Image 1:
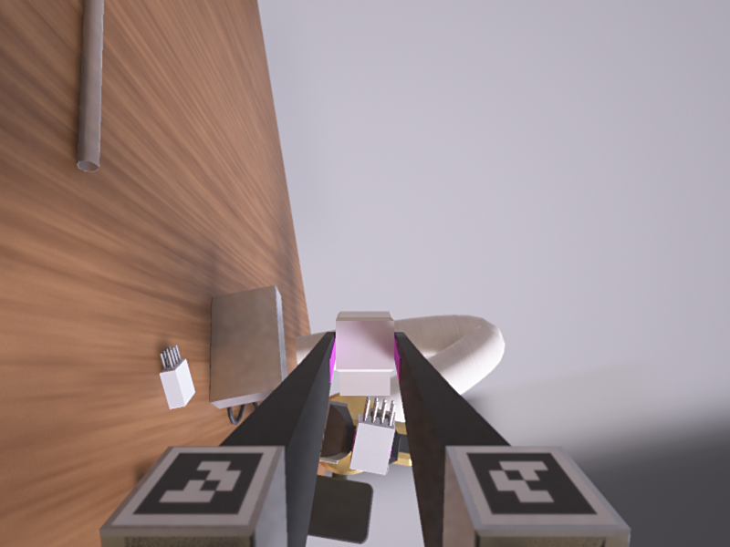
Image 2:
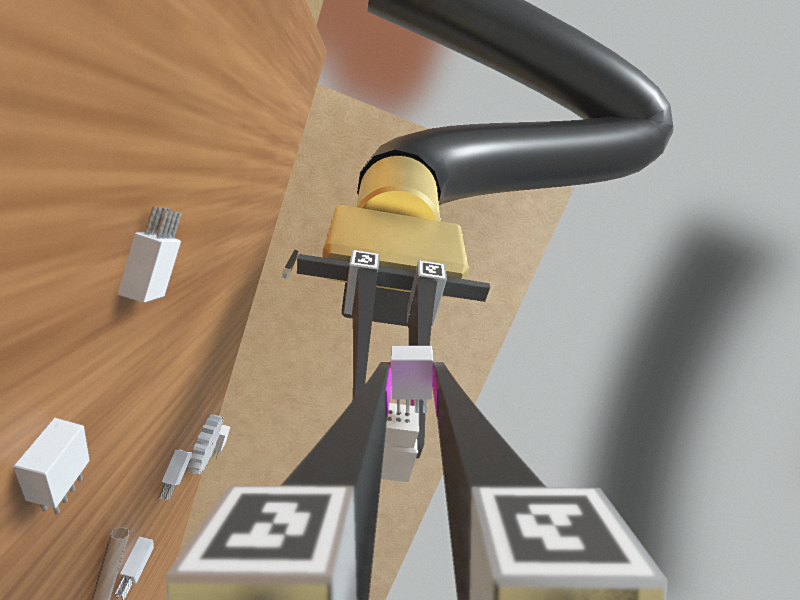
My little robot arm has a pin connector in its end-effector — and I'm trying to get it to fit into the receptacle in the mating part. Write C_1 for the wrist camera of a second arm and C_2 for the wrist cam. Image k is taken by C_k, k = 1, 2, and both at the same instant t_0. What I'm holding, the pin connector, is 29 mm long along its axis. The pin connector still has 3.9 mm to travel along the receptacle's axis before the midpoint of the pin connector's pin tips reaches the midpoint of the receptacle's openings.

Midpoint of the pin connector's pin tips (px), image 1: (381, 400)
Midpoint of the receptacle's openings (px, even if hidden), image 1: (365, 389)
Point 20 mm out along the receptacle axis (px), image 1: (365, 436)
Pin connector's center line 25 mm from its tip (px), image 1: (369, 457)
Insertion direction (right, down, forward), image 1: [0.00, -1.00, -0.08]
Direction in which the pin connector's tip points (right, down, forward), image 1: [0.19, -0.98, -0.08]
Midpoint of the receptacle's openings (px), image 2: (394, 415)
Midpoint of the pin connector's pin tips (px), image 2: (412, 408)
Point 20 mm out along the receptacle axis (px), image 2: (402, 379)
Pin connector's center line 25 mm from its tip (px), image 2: (411, 361)
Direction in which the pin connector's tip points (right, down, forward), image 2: [0.02, 0.83, 0.56]
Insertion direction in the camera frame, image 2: [-0.17, 0.82, 0.55]
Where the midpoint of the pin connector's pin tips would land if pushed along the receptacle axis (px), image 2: (410, 415)
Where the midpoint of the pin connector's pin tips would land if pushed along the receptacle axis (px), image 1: (381, 390)
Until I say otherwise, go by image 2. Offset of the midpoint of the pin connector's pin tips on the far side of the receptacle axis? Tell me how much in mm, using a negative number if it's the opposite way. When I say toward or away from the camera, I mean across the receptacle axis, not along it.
2.5
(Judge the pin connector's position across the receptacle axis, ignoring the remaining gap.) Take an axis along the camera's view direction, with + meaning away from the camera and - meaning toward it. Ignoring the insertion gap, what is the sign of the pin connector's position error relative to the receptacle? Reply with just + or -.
+
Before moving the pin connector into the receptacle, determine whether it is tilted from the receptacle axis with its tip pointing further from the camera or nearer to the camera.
Further
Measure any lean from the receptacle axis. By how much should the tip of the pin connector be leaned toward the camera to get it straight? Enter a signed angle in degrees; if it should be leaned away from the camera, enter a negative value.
2°
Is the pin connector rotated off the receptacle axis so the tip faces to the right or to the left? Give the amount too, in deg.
Right, 11°
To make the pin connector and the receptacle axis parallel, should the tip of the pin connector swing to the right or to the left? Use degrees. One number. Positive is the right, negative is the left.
-11
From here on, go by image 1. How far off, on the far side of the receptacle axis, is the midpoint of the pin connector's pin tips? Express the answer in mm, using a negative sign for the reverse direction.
-1.2
